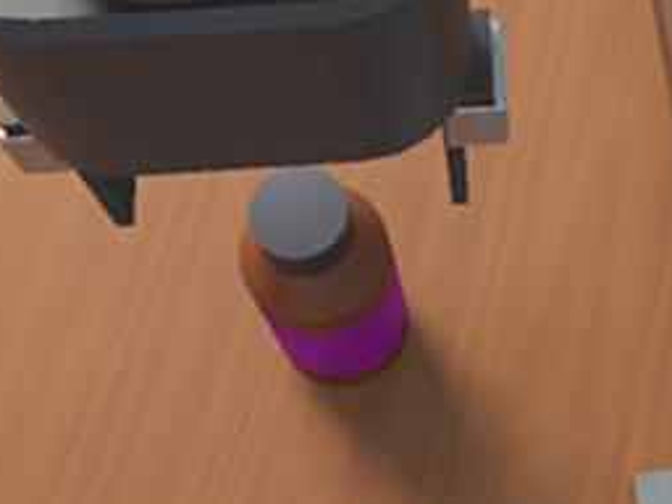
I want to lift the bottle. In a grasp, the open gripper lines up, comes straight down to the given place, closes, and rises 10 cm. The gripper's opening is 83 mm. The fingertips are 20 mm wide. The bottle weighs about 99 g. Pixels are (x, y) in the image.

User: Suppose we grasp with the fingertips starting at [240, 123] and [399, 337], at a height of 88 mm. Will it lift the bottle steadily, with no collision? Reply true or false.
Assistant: true
